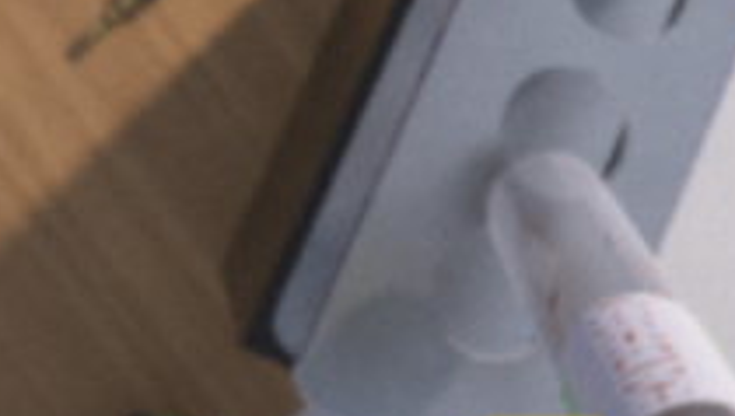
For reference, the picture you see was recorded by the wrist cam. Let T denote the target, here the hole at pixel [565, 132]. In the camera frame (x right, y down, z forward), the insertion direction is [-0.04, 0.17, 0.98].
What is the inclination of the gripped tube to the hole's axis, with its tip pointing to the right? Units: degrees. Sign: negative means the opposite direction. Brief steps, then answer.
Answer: Tip at x=547, y=210
50 mm back along its center line: x=623, y=348
If it were straight, that would be at x=635, y=247
The difference has a component of 12.8 px to the left
At about 10.32 px/mm, that's 12.8 / 10.32 = 1.2 mm
Its tail end leans asin(1.2 / 50) = 1° that way, so its tip points to the right
Final answer: 1

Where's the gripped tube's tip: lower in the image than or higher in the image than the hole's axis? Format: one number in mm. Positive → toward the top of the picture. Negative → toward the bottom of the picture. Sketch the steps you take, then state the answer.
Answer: Tip at x=547, y=210, hole at x=565, y=132
Gap along the axis ≈ 13.0 mm
Pushed straight in, it lands at x=529, y=202
Its miss has a component of 70.7 px toward the bottom of the picture
Scale that way ≈ 8.22 px/mm
Offset = 70.7 / 8.22 = 8.6 mm
Final answer: -8.6

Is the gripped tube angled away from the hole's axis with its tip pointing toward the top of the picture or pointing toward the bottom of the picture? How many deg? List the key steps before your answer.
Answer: Tip at x=547, y=210
50 mm back along its center line: x=623, y=348
If it were straight, that would be at x=635, y=247
The difference has a component of 102.3 px toward the bottom of the picture
At about 10.75 px/mm, that's 102.3 / 10.75 = 9.5 mm
Its tail end leans asin(9.5 / 50) = 11° that way, so its tip points toward the top of the picture
Final answer: up, 11°

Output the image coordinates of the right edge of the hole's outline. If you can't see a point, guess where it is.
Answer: x=630, y=132

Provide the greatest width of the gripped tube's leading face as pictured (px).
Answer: 111 px

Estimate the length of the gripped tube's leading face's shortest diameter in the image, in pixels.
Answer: 109 px

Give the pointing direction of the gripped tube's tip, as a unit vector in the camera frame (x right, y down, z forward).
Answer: [-0.01, -0.02, 1.00]

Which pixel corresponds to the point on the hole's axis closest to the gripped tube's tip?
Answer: x=584, y=136
